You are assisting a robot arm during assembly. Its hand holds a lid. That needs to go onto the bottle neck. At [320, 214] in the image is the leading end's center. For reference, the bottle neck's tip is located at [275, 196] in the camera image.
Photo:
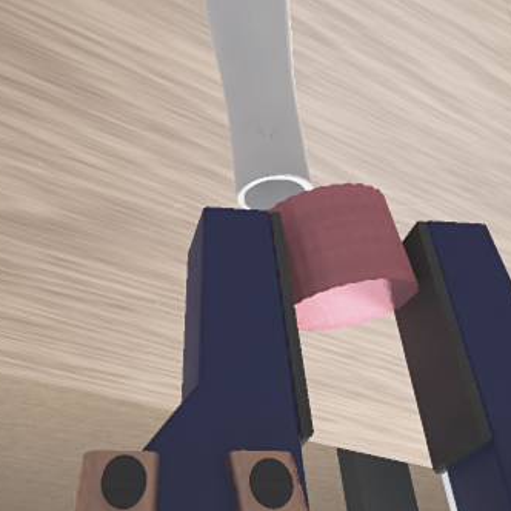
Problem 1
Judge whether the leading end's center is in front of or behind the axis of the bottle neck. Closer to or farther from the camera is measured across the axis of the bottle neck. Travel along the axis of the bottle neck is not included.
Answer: In front

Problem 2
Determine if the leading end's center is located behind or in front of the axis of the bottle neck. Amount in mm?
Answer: 13.2 mm in front

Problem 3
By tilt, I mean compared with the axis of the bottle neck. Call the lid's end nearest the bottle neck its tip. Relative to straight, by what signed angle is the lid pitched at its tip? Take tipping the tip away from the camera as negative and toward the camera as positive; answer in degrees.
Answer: +8°

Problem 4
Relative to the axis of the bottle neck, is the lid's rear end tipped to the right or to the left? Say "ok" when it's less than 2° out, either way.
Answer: Right
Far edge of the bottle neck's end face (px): [279, 216]
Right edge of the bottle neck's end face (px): [313, 191]
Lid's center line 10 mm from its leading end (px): [341, 279]
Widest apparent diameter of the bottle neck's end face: 77 px
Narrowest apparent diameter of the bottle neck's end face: 42 px
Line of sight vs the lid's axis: 68°
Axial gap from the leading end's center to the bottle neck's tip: 12.4 mm
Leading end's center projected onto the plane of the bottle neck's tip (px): [307, 147]
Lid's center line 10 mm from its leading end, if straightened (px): [332, 277]
